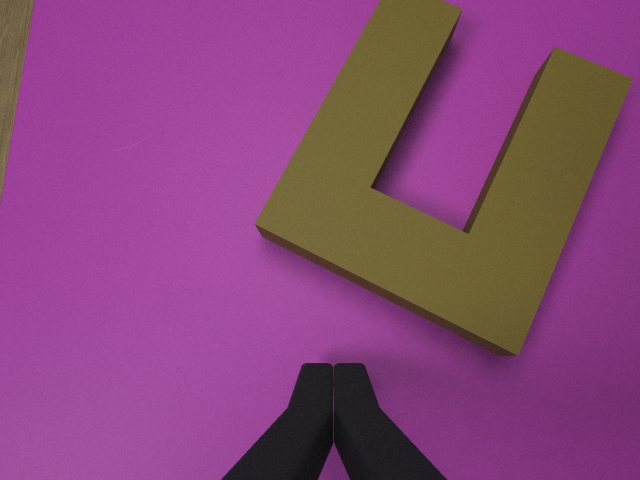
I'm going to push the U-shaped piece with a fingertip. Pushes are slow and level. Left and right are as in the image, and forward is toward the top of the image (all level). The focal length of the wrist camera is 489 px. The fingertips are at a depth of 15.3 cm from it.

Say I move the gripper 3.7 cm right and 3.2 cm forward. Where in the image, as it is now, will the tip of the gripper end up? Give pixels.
(444, 280)

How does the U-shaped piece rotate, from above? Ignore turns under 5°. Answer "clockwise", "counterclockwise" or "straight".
counterclockwise

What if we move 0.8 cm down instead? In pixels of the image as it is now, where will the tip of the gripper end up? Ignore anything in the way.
(333, 380)

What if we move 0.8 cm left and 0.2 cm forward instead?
(308, 375)

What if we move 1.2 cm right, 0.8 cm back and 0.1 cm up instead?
(371, 409)
